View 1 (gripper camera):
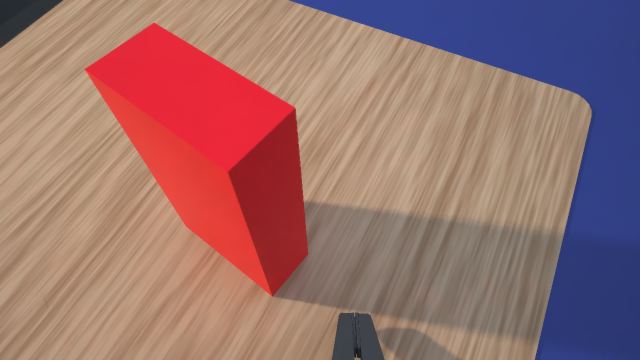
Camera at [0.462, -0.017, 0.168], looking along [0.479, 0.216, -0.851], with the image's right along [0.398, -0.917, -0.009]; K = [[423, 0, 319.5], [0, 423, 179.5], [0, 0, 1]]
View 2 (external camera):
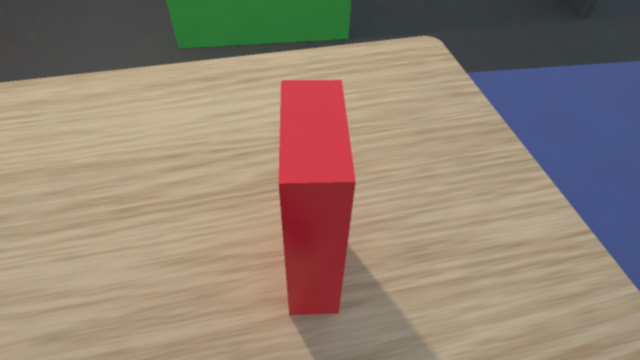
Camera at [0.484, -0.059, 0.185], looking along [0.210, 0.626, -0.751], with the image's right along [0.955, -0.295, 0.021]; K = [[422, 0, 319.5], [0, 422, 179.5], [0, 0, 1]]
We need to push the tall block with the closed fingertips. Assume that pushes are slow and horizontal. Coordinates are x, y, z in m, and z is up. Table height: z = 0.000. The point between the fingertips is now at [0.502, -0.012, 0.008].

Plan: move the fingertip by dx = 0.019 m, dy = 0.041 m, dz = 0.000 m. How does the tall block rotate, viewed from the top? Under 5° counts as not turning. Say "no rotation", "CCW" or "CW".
CCW

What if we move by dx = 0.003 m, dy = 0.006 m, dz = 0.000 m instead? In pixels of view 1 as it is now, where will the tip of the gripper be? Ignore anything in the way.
[342, 304]
